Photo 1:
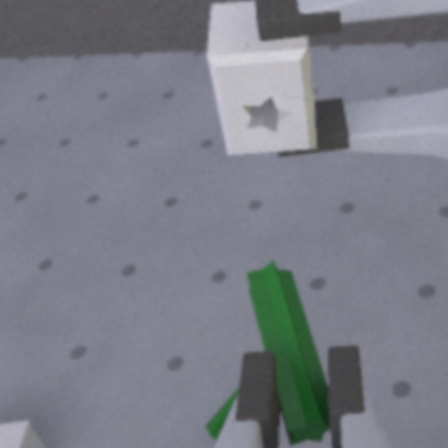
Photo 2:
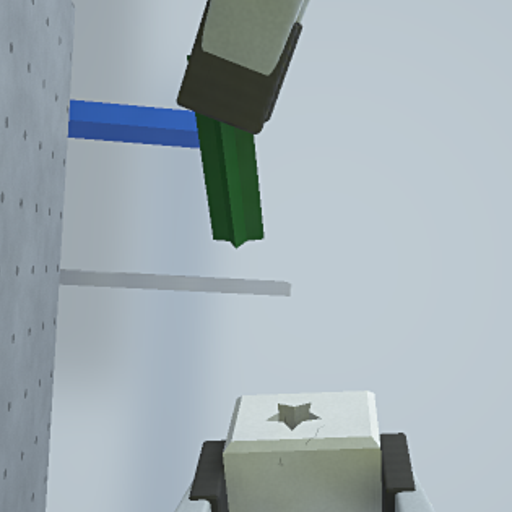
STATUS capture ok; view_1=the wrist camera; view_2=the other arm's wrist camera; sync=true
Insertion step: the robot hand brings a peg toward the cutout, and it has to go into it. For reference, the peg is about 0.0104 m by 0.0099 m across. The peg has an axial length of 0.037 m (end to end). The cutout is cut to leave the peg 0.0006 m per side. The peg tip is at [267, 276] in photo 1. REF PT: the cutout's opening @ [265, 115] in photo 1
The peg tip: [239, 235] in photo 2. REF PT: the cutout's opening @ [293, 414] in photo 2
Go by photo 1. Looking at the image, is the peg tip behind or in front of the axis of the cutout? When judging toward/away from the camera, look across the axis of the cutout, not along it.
behind
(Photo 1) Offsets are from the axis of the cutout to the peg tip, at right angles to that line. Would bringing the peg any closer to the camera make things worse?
No
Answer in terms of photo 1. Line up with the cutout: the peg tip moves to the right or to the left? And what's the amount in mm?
left, 0.6 mm
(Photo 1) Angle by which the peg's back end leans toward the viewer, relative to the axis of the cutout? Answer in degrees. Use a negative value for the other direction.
1.9
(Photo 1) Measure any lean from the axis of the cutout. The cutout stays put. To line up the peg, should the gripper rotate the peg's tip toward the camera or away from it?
Rotate the tip 1.9° toward the camera.
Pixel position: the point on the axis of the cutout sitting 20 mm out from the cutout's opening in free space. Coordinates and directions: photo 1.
[265, 176]
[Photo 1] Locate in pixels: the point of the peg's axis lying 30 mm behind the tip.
[302, 398]
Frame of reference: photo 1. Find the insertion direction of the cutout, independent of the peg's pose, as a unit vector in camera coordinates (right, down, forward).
[-0.04, -0.72, 0.70]
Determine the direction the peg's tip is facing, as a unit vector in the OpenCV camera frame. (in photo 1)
[-0.27, -0.68, 0.68]
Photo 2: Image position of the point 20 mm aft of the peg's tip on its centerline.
[228, 143]
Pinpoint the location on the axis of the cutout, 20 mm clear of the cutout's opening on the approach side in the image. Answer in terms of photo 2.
[287, 331]
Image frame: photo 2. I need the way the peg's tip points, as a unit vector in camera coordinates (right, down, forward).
[0.04, 0.85, 0.53]
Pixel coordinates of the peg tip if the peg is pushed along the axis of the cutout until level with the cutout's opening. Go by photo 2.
[255, 415]
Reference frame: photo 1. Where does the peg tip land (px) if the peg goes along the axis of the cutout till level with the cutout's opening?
[268, 140]
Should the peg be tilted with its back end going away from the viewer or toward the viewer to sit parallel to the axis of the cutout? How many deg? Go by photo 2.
away, 13.4°
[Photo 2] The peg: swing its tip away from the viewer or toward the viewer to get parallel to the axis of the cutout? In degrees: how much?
toward, 13.4°
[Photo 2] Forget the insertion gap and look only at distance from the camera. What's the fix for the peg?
Move it toward the camera.
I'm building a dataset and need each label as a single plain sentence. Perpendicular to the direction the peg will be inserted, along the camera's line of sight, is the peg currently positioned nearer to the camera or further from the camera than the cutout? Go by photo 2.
It is positioned further from the camera.
